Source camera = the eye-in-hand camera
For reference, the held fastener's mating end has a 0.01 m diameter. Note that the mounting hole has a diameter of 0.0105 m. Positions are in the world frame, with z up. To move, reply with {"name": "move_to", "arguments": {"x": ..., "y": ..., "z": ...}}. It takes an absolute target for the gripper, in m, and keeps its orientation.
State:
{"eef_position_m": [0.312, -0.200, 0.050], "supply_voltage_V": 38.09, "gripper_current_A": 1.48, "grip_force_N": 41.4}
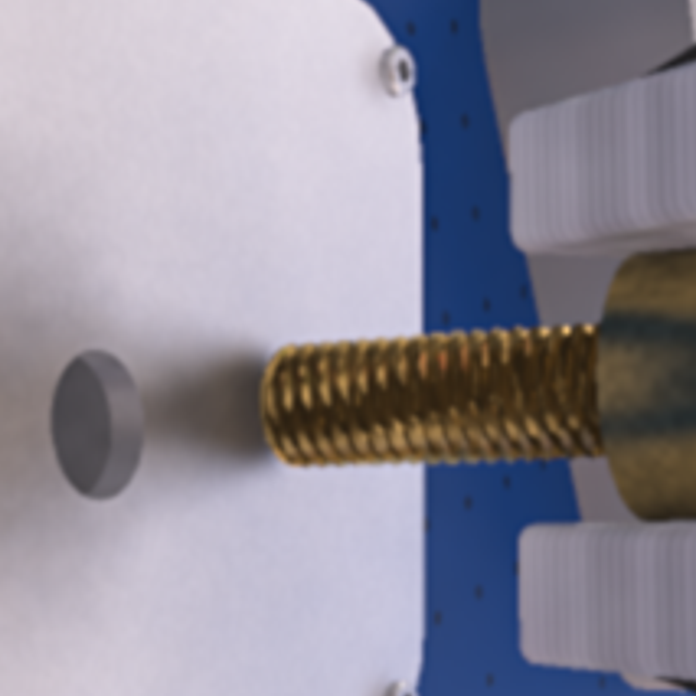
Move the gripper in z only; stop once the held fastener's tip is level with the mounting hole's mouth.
{"name": "move_to", "arguments": {"x": 0.312, "y": -0.200, "z": 0.049}}
